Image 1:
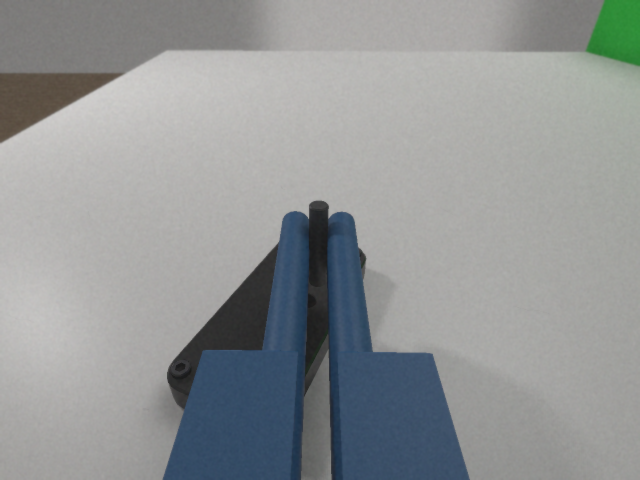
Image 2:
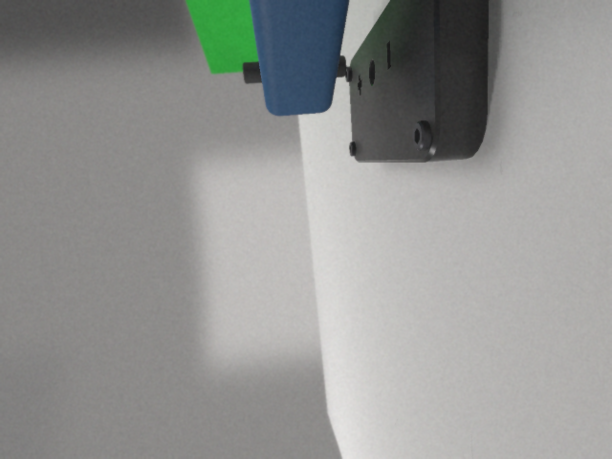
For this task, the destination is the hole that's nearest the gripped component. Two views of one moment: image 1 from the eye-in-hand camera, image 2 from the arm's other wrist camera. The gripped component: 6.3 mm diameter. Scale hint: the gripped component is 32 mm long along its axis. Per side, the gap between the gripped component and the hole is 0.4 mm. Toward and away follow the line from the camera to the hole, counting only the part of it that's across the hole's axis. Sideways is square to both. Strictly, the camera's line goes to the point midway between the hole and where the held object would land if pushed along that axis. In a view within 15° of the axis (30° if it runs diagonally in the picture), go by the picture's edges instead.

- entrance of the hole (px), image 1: (306, 300)
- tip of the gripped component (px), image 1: (317, 281)
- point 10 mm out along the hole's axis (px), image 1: (306, 279)
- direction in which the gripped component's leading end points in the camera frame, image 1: [-0.01, 0.82, 0.57]
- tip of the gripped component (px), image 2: (344, 66)
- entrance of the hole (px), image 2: (371, 72)
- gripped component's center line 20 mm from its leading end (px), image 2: (281, 70)
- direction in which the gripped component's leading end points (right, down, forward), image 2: [1.00, -0.08, 0.03]
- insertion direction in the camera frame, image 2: [1.00, -0.08, 0.03]
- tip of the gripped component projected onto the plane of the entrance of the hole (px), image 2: (369, 64)
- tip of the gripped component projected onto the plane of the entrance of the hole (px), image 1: (317, 297)
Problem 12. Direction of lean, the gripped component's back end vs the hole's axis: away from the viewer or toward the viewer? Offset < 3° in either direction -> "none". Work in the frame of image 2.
none
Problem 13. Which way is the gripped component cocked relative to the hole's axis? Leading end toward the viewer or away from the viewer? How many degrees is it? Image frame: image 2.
0°
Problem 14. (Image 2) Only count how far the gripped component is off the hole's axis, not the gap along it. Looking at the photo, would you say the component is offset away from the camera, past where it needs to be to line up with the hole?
Yes
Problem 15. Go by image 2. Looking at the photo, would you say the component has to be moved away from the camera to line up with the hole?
No
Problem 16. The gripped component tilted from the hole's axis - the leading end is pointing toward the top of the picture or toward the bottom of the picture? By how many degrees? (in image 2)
0°
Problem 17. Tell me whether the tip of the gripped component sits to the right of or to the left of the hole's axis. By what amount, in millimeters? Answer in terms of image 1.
right, 4.0 mm
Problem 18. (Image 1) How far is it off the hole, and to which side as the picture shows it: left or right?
4.0 mm to the right
